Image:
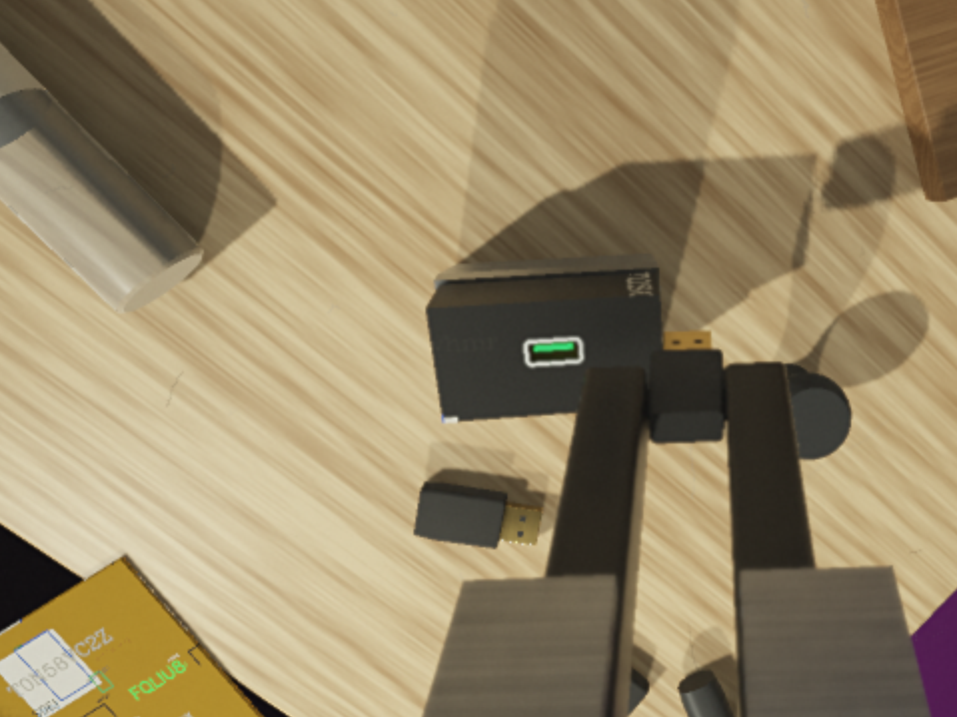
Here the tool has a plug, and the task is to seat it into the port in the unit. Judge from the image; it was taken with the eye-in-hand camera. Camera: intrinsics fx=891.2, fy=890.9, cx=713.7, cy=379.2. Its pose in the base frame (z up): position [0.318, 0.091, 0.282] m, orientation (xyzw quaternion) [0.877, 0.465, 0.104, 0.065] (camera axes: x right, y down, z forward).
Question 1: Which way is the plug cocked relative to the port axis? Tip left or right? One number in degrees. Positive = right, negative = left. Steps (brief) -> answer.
Tip at [687, 338]
30 mm back along its center line: [686, 406]
If it were straight, that would be at [701, 382]
The difference has a component of 16.2 px left
At about 4.48 px/mm, that's 16.2 / 4.48 = 3.6 mm
Its rear end leans asin(3.6 / 30) = 7° that way, so its tip points right
=> 7
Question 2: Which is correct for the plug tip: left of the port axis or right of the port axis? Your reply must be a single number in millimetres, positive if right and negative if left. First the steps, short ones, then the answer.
Tip at [687, 338], port at [553, 351]
Gap along the axis ≈ 2.9 mm
Pushed straight in, it lands at [686, 334]
Its miss has a component of 134.0 px right
Scale that way ≈ 3.96 px/mm
Offset = 134.0 / 3.96 = 33.8 mm
=> 33.8
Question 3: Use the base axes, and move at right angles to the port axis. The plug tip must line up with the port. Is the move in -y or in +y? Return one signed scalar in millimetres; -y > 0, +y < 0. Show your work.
Move right ≈ -33.8 mm, along [0.49, 0.87, 0.00]
Move away from the camera ≈ 1.4 mm, along [0.86, -0.48, -0.16]
y: -33.8 × 0.87 + 1.4 × -0.48 = -30.1 mm
=> 30.1
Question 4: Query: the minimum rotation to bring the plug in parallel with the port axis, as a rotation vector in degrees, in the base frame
[-11, -6, 1]
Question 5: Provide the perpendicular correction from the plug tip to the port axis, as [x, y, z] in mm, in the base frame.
[-15.4, -30.2, -0.4]
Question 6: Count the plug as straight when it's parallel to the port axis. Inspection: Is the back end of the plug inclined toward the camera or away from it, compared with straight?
The back end is inclined 11° away from the camera.
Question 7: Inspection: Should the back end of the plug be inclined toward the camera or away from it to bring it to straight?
The back end should be inclined 11° toward the camera.
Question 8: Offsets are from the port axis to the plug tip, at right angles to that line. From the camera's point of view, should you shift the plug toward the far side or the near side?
The far side
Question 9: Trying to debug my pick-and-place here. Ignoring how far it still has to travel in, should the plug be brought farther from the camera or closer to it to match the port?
Farther
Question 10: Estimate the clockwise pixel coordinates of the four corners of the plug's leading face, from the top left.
[663, 331], [711, 329], [712, 345], [664, 346]
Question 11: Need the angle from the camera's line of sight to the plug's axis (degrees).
30 degrees
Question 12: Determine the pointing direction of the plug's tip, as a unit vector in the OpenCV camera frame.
[-0.01, -0.55, 0.84]
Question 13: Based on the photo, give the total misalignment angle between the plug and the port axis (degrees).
13 degrees
